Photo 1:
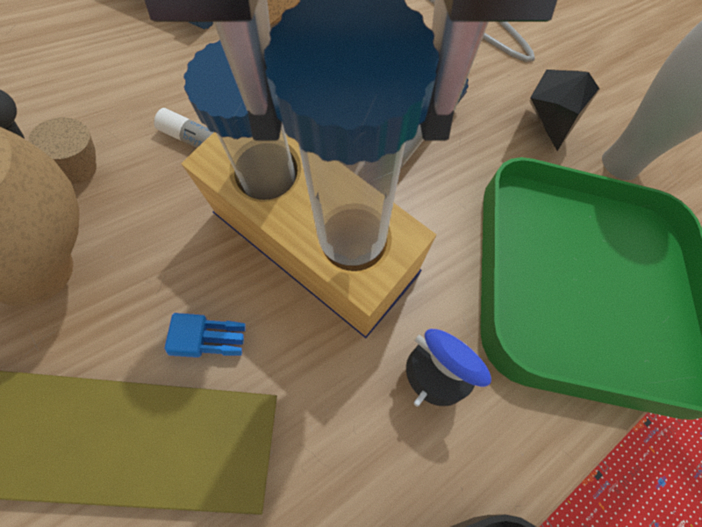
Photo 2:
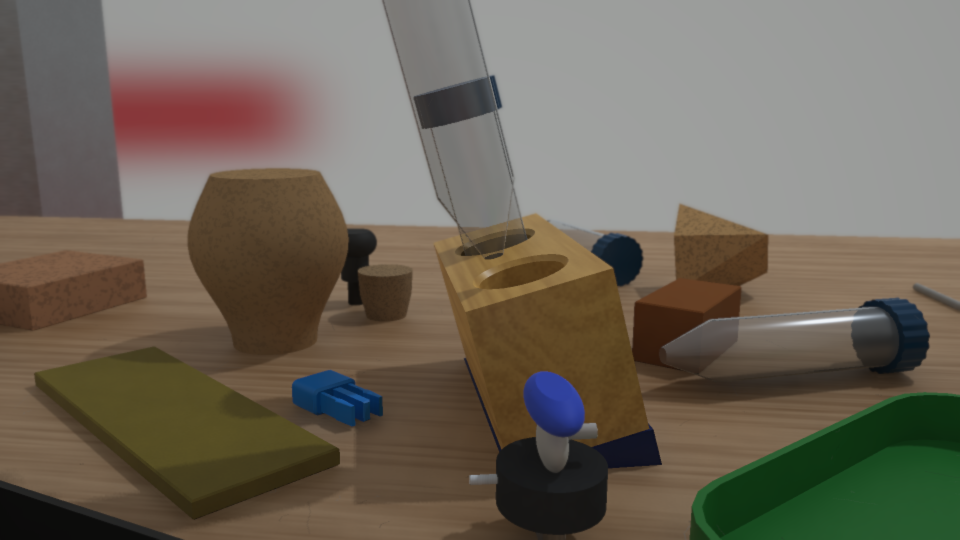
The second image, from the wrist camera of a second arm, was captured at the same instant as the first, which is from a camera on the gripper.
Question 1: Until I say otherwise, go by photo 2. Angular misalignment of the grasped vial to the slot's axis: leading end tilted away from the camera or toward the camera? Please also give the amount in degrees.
0.3° toward

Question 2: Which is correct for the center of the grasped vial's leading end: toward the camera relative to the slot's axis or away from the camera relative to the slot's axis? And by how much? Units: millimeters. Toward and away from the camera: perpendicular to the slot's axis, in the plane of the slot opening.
6.6 mm toward

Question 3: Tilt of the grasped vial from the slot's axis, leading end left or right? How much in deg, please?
0.0°
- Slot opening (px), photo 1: (354, 237)
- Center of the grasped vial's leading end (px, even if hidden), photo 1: (352, 252)
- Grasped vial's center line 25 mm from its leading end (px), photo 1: (352, 230)
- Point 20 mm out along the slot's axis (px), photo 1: (354, 220)
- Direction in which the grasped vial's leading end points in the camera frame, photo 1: [0.00, 0.30, 0.95]
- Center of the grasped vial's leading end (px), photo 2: (493, 256)
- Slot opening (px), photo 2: (520, 271)
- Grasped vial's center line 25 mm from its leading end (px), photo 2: (474, 184)
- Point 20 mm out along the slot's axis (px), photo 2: (506, 215)
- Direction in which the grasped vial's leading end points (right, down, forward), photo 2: [0.25, 0.93, 0.25]
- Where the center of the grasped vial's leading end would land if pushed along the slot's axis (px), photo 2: (500, 281)
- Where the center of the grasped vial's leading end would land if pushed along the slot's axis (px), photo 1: (352, 258)
